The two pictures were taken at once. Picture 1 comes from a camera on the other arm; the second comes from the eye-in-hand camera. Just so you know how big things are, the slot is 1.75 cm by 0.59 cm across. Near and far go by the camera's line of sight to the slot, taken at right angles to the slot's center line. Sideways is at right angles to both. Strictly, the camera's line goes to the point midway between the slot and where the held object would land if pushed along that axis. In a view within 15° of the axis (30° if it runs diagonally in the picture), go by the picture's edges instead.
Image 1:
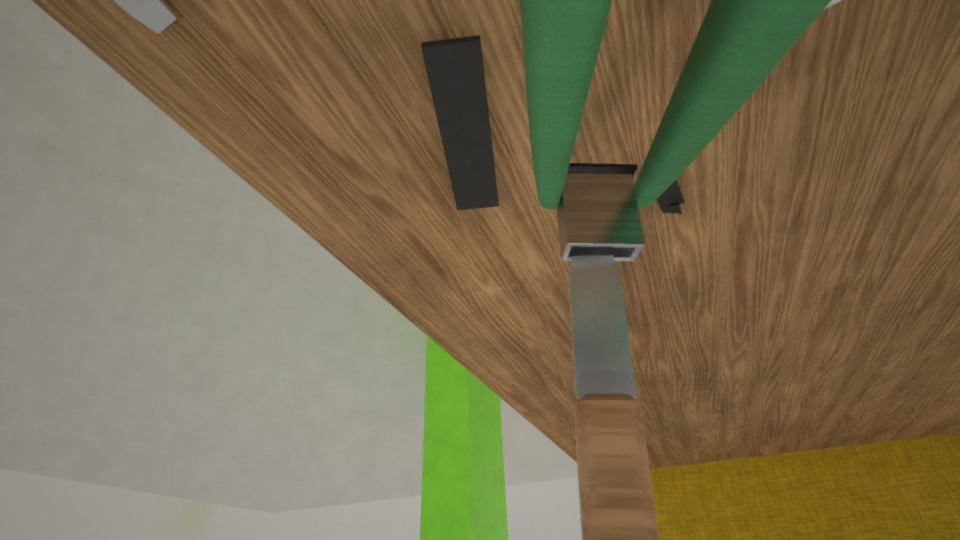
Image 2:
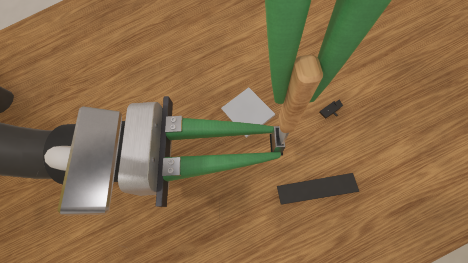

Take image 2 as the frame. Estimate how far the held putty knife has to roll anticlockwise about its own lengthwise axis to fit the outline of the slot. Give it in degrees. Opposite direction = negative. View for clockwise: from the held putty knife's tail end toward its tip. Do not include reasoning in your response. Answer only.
-7

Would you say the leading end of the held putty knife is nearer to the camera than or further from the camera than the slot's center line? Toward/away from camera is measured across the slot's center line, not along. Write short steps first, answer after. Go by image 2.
Image 2: tip at (280, 138), slot at (279, 136)
Image 1: tip at (592, 256), slot at (602, 253)
Let g be the gap along the axis, d the offset away from image 2's camera, and s the offset to the right in image 2
s ≈ 1.6 mm
In image 2 it looks -1.9 mm out along the axis: 0.36 g + 0.93 d - 0.01 s = -1.9
In image 1 it looks 0.4 mm out along the axis: 0.87 g + 0.34 d + 0.35 s = 0.4
Solving: g = 0.7 mm, d = -2.3 mm
So: nearer

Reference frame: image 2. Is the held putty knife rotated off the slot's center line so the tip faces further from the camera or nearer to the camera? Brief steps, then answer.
If it were straight, the held putty knife would be seen about 20° from end-on
It's seen about 18° from end-on
Its tail end leans 20 - 18 = 2° nearer to the camera, so its tip points further from the camera
So: further

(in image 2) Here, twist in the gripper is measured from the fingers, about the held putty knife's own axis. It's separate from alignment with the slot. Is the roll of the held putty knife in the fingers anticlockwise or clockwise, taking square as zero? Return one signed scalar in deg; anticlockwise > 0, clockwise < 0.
6
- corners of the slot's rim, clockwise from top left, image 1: (572, 247), (636, 248), (630, 259), (568, 258)
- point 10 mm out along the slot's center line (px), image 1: (606, 285)
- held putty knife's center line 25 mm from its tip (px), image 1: (600, 341)
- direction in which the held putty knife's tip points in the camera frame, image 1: [0.04, -0.87, 0.50]
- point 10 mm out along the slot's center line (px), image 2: (281, 132)
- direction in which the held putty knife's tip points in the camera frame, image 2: [0.08, 0.31, 0.95]
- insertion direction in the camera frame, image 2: [0.05, 0.35, 0.94]
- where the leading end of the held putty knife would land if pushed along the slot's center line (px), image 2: (280, 139)
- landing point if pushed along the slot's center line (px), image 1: (591, 254)

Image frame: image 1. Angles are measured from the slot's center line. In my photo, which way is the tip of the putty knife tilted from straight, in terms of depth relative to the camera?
Away from the camera

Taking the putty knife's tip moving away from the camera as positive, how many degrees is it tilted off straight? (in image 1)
2°

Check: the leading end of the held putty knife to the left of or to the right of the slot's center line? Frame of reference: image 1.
left
